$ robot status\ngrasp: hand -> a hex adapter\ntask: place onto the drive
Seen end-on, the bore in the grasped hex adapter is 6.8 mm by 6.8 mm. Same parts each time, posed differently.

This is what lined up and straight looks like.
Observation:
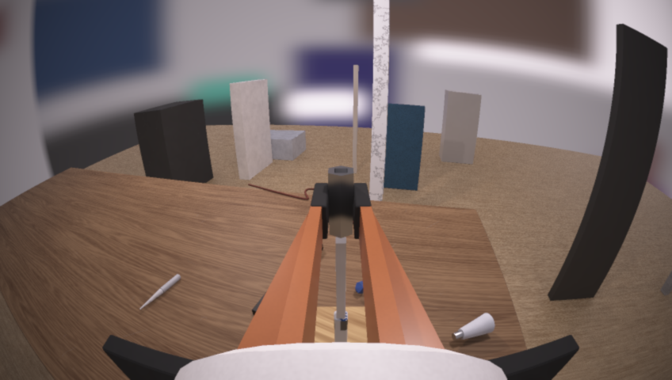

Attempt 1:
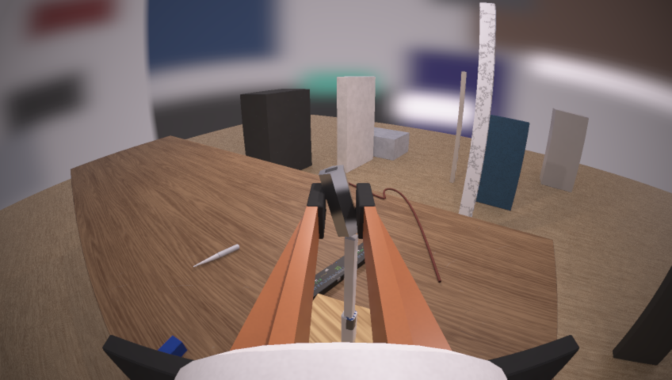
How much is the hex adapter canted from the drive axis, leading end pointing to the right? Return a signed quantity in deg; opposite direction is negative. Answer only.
15.5
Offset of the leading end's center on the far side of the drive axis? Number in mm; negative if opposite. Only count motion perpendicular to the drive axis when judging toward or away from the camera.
0.0
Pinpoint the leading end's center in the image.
(349, 231)
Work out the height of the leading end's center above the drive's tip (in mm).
3.9 mm

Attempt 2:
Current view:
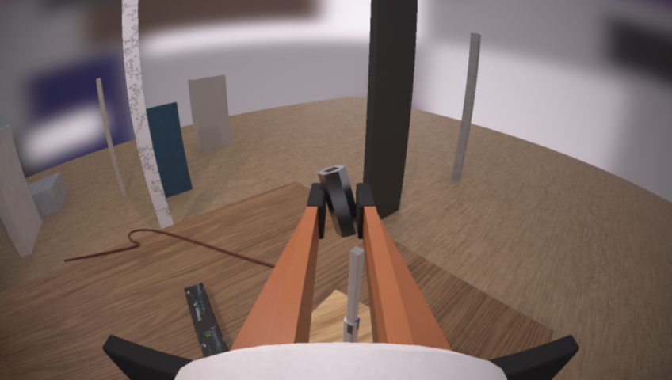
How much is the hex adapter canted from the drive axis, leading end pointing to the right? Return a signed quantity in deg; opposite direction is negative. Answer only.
16.8
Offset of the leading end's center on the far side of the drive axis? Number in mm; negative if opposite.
2.9
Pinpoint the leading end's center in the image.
(349, 231)
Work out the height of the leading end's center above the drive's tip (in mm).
11.8 mm

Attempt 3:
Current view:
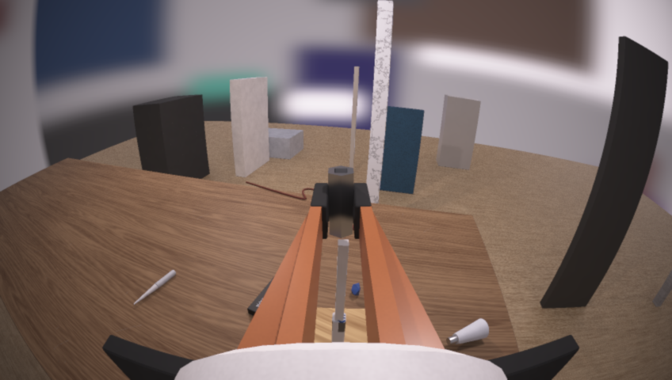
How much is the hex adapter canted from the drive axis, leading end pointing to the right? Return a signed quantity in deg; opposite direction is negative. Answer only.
2.3
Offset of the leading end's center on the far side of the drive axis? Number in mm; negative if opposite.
0.5
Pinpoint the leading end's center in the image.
(340, 231)
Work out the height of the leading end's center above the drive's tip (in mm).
7.5 mm

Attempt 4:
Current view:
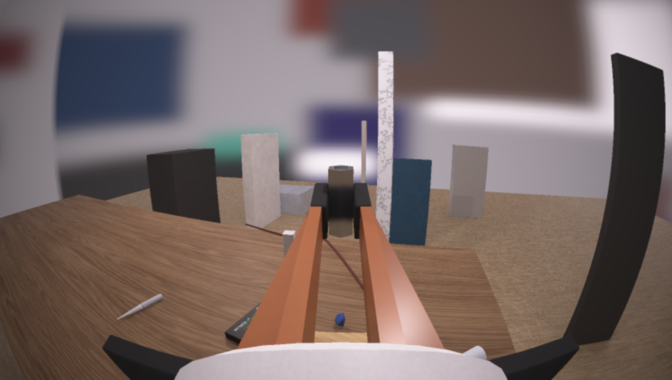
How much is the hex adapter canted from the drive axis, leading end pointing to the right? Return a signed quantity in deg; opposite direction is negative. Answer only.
0.5
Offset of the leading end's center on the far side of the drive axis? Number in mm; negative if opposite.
-3.2
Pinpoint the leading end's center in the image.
(340, 232)
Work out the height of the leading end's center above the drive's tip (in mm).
0.7 mm
